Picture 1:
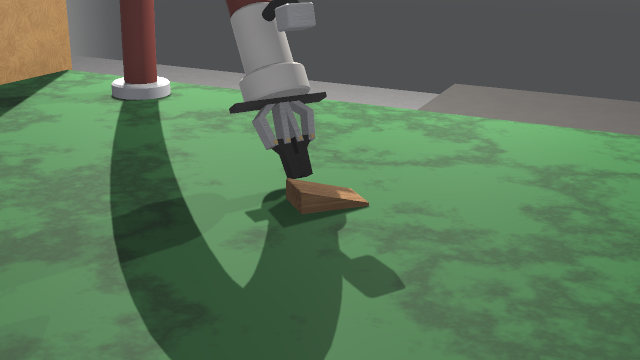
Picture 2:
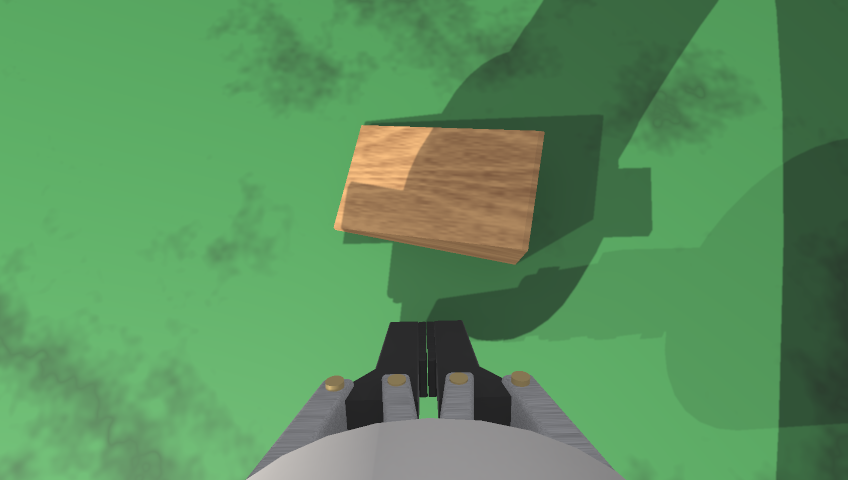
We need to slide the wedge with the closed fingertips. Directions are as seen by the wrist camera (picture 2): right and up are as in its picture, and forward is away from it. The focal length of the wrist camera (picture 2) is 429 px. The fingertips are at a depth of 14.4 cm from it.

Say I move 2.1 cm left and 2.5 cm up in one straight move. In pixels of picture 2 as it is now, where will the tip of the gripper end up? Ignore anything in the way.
[364, 262]

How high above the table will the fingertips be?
1.6 cm

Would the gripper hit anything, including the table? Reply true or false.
false

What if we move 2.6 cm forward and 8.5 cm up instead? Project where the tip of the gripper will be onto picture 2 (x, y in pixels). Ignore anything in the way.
[426, 108]

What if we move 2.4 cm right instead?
[497, 338]
